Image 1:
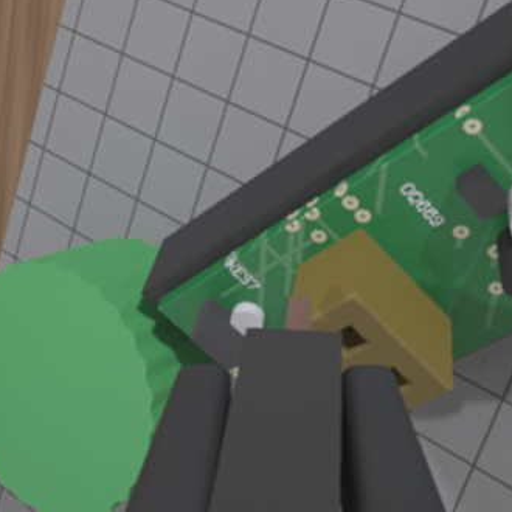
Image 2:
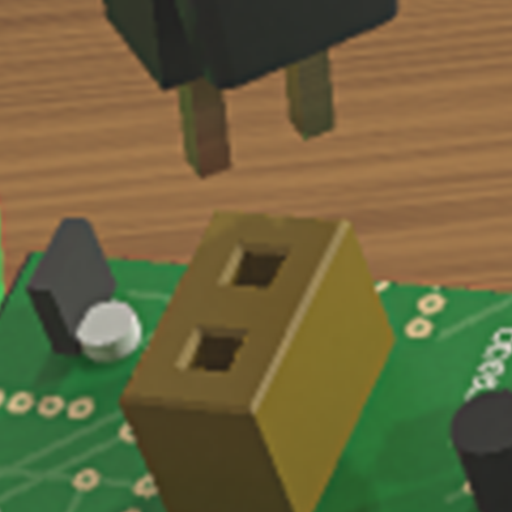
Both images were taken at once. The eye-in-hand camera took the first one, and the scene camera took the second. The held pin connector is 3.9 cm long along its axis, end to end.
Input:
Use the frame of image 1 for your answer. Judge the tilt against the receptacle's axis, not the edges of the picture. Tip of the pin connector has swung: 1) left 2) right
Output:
1

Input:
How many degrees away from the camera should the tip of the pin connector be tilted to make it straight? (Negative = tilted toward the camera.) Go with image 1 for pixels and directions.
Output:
-11.6°

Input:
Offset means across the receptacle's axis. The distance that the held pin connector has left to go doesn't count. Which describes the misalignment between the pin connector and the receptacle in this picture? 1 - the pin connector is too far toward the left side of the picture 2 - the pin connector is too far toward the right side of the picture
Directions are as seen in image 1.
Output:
1

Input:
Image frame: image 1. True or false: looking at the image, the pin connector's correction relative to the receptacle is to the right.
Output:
True

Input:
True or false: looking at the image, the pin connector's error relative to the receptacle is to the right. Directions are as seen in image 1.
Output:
False

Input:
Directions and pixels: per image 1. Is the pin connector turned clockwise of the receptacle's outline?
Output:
Yes.

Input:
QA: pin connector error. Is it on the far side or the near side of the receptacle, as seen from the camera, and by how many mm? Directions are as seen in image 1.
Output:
Near side, 7.1 mm

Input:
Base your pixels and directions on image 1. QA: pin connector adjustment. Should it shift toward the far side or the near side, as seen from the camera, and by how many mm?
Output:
Far side, 7.1 mm

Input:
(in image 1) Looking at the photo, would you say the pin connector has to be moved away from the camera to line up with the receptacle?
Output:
Yes
